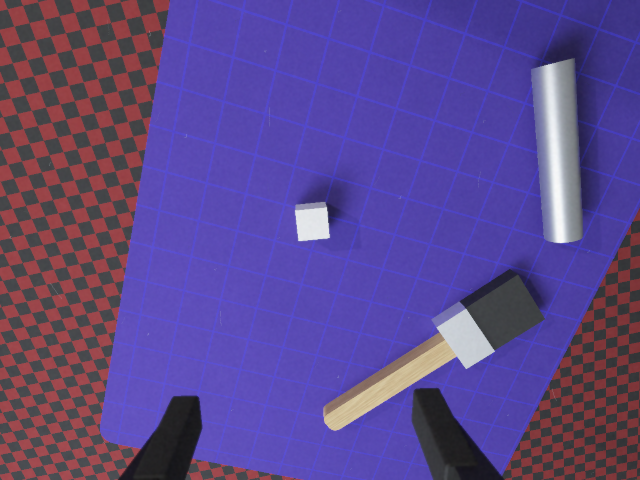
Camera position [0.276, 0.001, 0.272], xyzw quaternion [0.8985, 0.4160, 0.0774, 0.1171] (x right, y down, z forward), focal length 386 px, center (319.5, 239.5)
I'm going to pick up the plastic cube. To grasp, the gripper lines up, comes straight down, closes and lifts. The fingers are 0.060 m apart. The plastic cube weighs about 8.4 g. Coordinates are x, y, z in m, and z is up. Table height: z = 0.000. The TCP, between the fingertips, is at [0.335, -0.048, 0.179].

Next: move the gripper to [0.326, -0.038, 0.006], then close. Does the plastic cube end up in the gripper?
Yes

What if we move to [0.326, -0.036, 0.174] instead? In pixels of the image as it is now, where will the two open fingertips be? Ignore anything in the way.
[214, 358] and [422, 352]

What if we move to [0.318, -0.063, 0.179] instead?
[118, 404] and [334, 397]
